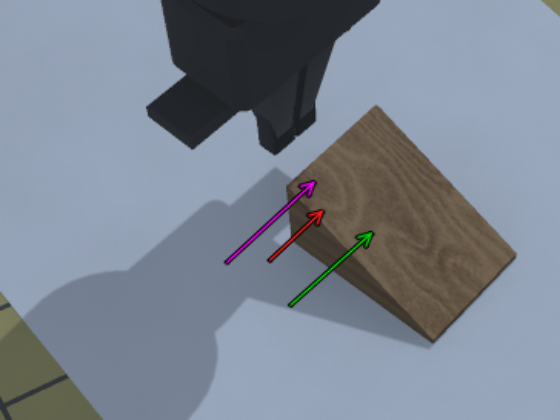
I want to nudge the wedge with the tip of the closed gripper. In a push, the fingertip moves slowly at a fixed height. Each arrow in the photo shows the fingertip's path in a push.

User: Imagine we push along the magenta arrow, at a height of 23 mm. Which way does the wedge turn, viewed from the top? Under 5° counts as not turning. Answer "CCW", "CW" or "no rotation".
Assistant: CW
